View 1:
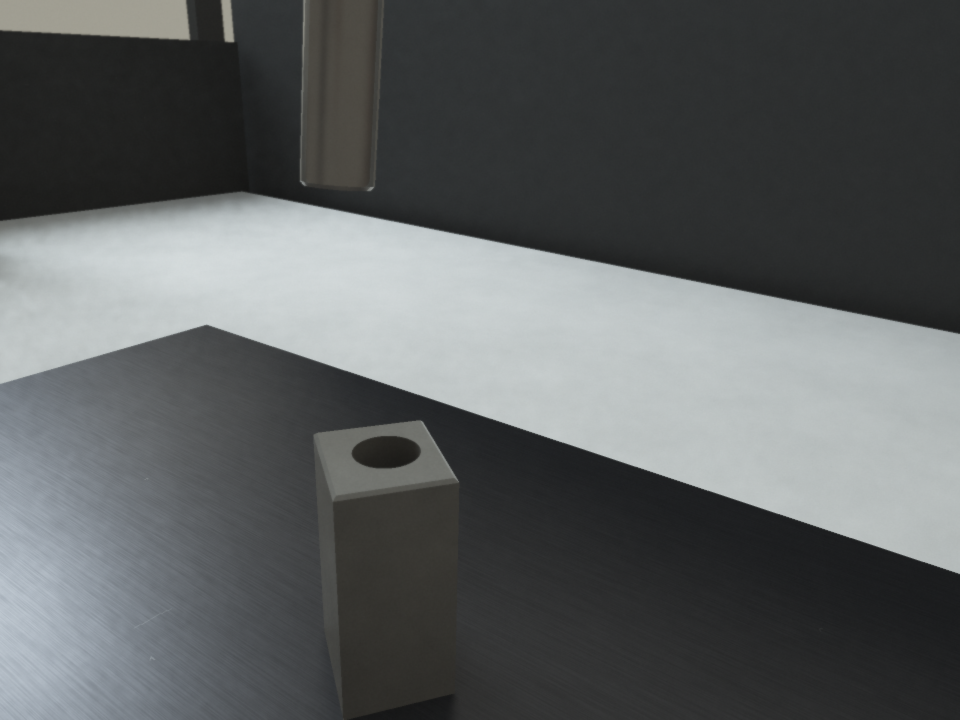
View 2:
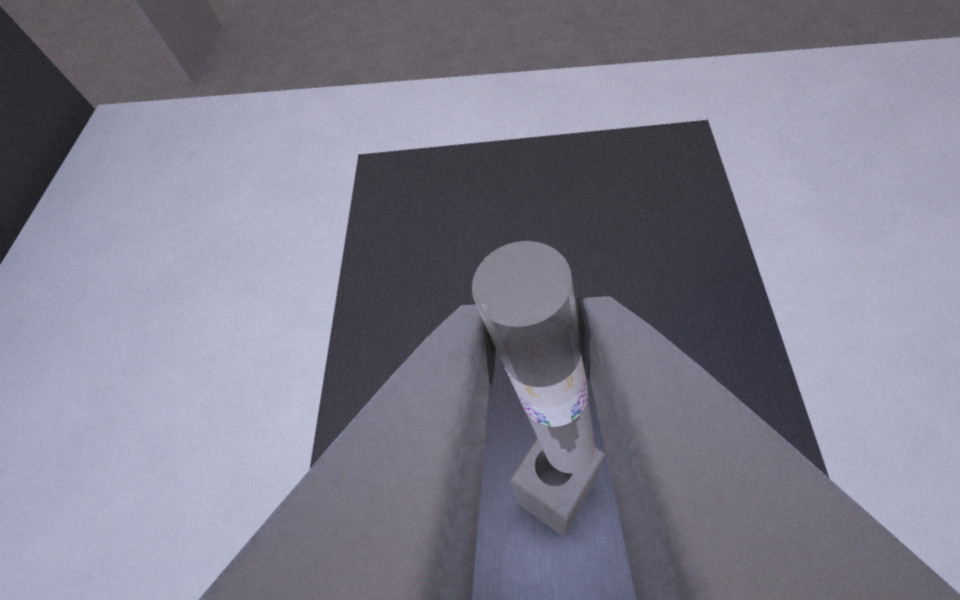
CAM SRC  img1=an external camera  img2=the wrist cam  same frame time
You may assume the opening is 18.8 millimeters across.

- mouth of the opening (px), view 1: (386, 451)
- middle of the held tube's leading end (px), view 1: (337, 187)
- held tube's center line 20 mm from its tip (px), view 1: (340, 100)
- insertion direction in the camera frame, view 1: [-0.03, 0.93, 0.36]
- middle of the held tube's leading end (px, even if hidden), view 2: (569, 448)
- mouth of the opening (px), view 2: (554, 466)
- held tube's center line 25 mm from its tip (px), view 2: (563, 428)
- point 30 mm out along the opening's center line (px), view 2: (554, 450)
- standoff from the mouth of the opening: 70.5 mm
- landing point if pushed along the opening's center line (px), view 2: (565, 487)
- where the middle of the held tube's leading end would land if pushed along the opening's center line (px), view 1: (347, 447)

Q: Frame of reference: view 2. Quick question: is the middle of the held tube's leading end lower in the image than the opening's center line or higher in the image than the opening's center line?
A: lower

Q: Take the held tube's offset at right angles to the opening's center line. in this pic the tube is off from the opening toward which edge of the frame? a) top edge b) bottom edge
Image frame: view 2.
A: b

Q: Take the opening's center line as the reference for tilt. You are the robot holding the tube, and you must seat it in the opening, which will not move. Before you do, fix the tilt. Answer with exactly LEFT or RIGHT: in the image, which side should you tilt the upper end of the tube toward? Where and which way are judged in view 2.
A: RIGHT

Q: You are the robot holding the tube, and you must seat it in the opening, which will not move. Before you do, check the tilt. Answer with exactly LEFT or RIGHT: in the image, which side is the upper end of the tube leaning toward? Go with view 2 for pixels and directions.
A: LEFT

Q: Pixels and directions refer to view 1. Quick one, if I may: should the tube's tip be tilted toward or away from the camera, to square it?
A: Away

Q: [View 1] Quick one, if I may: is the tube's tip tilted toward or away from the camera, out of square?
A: Toward
